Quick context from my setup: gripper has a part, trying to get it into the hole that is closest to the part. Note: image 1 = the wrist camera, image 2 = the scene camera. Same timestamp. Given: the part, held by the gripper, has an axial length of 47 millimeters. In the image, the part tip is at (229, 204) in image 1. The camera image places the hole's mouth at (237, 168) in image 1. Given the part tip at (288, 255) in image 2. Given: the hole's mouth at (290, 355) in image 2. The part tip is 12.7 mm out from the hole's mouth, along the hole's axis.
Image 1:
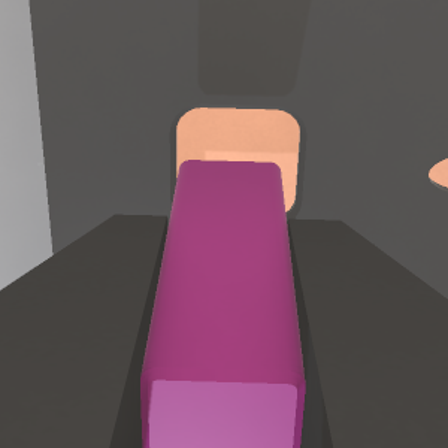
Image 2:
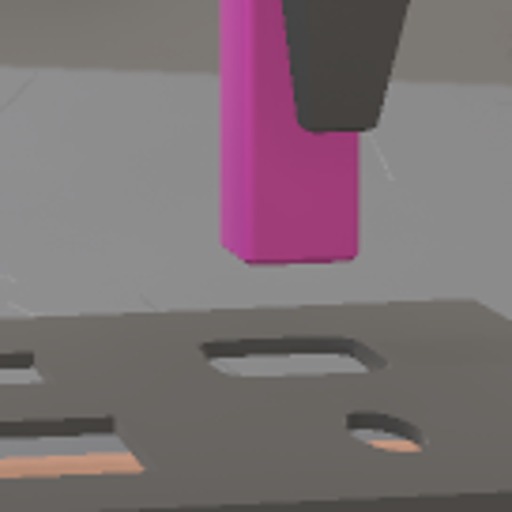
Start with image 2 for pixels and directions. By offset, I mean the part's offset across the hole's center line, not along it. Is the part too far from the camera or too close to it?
Too far from the camera, by 1.1 mm.
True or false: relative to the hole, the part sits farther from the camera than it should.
True
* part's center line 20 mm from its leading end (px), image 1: (226, 278)
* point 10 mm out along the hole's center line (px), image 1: (237, 196)
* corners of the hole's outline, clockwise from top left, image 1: (175, 109), (302, 112), (294, 224), (176, 221)
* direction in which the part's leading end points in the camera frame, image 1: [0.02, -0.45, 0.90]
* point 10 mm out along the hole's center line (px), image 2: (291, 277)
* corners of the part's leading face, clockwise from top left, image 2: (225, 248), (325, 244), (353, 261), (250, 266)
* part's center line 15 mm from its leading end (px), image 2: (288, 136)
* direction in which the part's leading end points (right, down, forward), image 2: [0.03, 0.98, 0.18]
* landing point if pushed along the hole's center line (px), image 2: (287, 353)
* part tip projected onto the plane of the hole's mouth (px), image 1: (230, 169)
